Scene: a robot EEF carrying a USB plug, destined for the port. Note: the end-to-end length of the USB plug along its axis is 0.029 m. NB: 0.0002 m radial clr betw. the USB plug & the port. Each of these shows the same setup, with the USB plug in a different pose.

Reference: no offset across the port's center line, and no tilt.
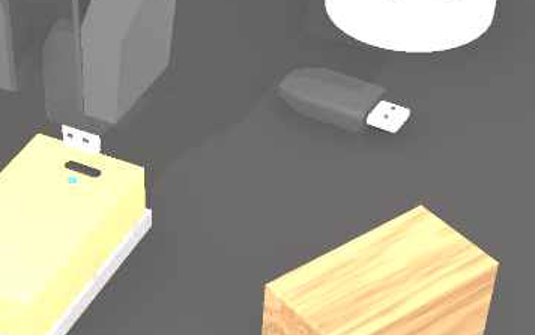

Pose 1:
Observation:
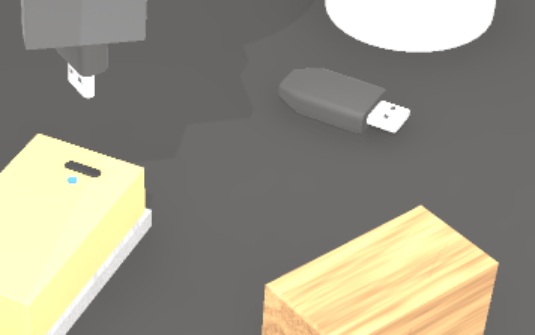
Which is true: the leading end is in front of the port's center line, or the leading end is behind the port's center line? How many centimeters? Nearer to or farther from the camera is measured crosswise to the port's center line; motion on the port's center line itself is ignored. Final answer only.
0.12 cm in front

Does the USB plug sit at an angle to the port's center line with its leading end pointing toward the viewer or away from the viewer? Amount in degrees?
0.5° toward

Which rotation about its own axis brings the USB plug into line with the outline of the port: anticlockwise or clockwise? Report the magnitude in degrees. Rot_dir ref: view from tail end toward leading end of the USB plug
32.1° anticlockwise

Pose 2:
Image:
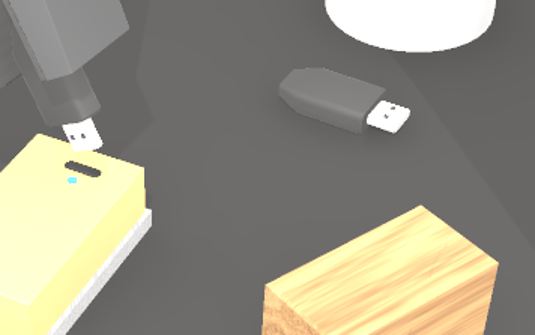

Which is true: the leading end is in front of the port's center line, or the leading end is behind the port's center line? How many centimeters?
0.10 cm in front

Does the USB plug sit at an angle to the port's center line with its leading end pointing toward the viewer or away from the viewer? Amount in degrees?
23.2° toward

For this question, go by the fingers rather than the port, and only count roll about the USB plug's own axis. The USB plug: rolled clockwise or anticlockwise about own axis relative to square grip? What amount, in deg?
12.0° clockwise

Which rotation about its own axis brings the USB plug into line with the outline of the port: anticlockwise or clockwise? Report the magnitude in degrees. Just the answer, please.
12.0° anticlockwise

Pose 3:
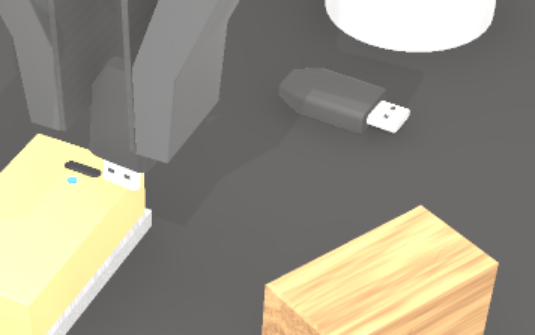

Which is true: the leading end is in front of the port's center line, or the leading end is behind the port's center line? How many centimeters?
0.53 cm in front

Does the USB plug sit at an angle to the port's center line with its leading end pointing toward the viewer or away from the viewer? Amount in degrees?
1.4° away

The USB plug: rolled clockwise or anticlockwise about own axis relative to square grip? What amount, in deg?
0.1° anticlockwise

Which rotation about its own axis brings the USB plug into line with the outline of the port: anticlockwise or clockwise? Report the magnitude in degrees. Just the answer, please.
0.0°

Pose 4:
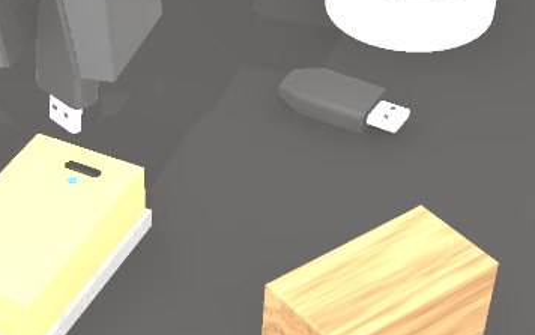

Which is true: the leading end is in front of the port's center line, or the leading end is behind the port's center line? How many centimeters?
0.83 cm in front

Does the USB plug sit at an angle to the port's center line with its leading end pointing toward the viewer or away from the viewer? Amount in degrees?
5.5° toward

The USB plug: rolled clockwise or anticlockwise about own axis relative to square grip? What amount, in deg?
24.1° clockwise

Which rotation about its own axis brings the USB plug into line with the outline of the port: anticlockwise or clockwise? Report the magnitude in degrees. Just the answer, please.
21.4° anticlockwise
